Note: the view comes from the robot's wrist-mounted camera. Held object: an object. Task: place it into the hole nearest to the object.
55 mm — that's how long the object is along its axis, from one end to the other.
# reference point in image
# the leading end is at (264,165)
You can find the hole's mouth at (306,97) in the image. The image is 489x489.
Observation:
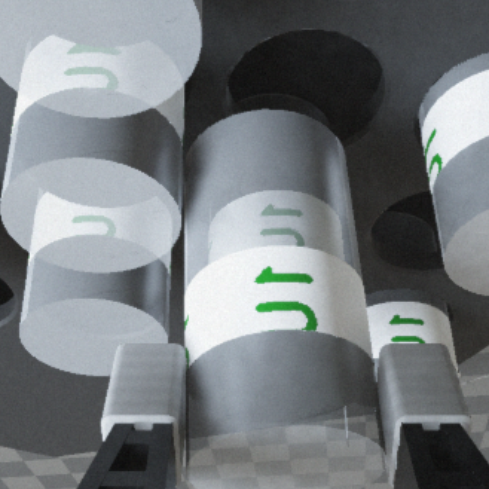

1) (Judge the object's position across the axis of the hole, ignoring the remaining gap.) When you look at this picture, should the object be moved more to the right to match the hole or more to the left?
right

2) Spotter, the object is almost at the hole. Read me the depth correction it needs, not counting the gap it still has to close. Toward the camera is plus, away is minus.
+1.6 mm
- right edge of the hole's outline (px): (385,91)
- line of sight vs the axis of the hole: 43 deg
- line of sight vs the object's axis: 47 deg
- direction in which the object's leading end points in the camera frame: [-0.04, -0.84, 0.54]
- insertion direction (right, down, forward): [-0.02, -0.85, 0.53]
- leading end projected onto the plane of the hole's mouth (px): (262,107)
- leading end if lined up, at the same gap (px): (310,155)
